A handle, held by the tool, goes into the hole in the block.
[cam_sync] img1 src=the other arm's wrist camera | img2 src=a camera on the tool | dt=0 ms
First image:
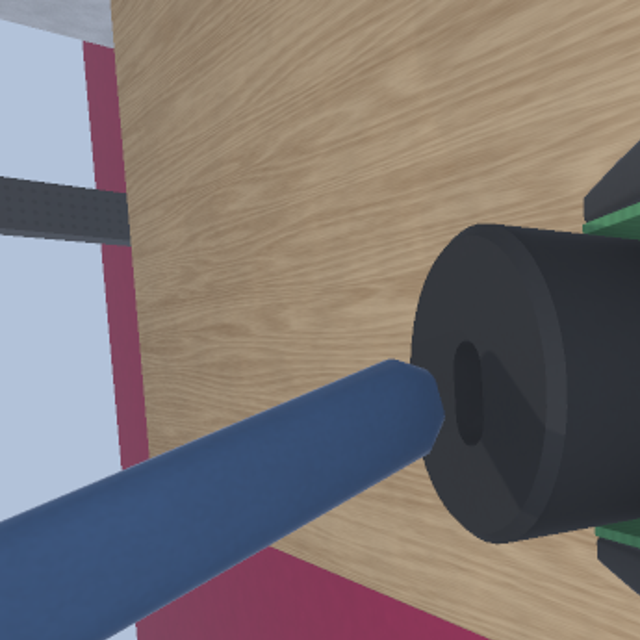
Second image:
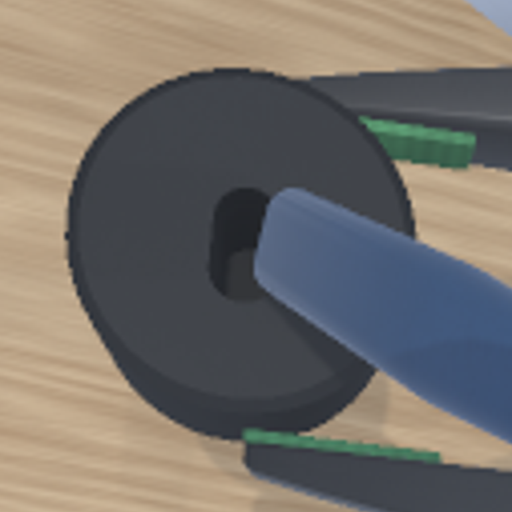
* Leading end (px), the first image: (429, 396)
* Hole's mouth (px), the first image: (468, 393)
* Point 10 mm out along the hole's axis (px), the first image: (398, 396)
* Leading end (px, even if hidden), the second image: (279, 237)
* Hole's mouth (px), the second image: (245, 245)
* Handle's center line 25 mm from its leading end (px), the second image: (338, 270)
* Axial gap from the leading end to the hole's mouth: 7.5 mm
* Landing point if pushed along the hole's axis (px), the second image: (278, 251)
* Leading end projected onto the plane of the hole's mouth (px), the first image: (482, 394)
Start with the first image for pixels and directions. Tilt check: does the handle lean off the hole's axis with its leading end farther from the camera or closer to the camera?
Farther
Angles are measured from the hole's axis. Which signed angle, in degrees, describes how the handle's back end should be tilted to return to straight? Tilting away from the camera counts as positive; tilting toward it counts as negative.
+17°
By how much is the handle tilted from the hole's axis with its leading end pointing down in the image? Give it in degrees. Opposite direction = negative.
-19
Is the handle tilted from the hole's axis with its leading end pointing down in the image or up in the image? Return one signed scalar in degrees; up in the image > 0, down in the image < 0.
19
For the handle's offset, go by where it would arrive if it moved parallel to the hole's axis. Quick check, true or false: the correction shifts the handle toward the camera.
False
